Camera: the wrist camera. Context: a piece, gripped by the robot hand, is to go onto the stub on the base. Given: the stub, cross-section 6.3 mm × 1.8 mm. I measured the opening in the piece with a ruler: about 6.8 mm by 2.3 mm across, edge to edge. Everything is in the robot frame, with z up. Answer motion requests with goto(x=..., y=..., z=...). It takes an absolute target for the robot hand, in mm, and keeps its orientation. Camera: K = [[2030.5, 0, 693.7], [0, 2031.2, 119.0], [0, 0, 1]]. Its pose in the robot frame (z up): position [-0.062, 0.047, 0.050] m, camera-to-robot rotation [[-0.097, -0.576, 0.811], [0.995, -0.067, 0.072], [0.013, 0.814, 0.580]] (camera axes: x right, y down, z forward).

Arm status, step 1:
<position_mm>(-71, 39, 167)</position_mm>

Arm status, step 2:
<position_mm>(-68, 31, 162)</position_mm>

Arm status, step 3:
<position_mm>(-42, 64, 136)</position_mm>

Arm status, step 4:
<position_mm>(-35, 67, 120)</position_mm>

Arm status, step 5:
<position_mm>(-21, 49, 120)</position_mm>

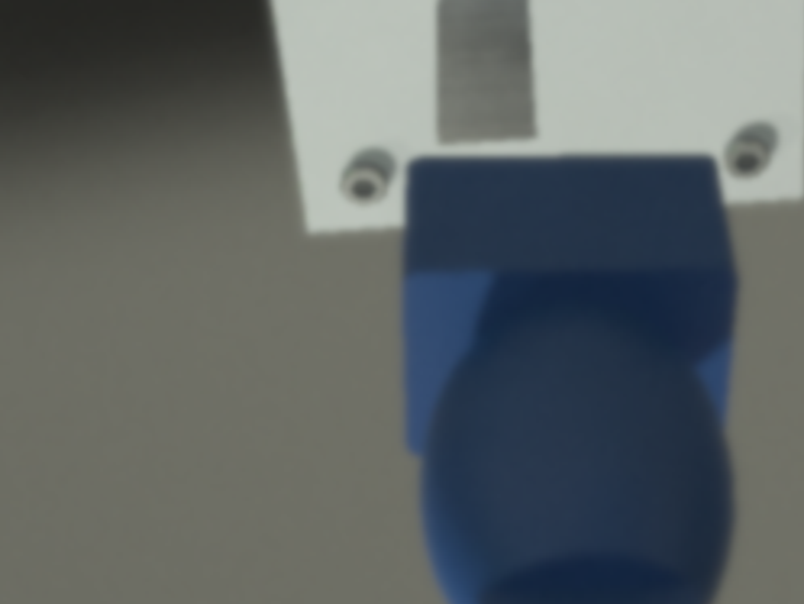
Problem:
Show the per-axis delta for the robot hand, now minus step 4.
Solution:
(14, -18, 0)
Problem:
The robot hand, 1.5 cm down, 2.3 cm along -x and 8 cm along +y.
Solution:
goto(x=-44, y=129, z=105)
